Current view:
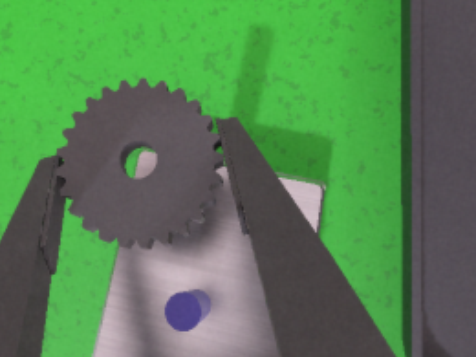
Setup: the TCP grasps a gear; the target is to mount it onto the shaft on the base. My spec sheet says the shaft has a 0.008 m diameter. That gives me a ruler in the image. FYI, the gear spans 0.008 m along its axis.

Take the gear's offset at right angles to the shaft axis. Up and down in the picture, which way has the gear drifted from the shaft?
Up

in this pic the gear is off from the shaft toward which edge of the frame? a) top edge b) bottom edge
a

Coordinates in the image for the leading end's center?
(143, 165)

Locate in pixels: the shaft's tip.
(182, 311)

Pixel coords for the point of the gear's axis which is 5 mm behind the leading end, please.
(140, 161)

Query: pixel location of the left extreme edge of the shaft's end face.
(164, 311)

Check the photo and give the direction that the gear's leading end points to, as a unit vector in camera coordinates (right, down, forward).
[0.13, 0.35, 0.93]

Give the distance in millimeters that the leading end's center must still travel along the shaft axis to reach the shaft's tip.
Hard to tell from nearly end-on: roughly 0 to 10 mm. A look from the side would help.

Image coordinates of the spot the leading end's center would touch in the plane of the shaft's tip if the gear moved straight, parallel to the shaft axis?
(144, 166)

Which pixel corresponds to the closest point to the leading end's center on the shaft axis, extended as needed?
(182, 311)
